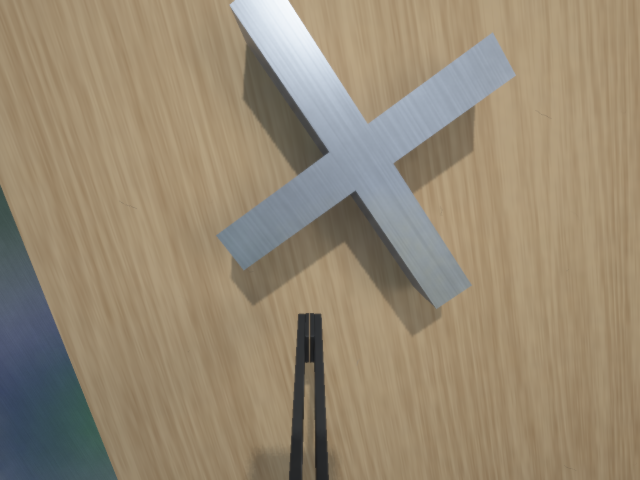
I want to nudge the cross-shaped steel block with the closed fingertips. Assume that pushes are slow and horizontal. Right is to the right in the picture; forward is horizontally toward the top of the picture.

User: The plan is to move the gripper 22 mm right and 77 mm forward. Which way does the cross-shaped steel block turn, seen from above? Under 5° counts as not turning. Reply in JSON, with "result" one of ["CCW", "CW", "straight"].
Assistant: {"result": "straight"}
